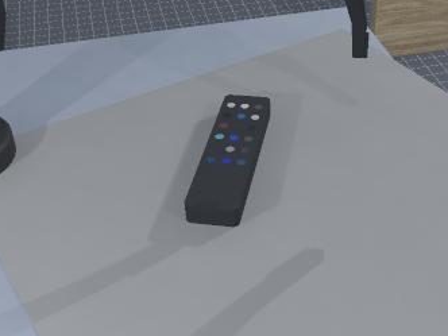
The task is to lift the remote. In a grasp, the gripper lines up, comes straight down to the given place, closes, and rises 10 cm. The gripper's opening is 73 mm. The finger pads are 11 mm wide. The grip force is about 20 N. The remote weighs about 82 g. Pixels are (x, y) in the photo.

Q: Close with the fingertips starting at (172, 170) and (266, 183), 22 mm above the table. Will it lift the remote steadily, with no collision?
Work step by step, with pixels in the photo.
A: Way in: clear.
Between the pads: nothing. They close 5 mm short of it.
Answer: No
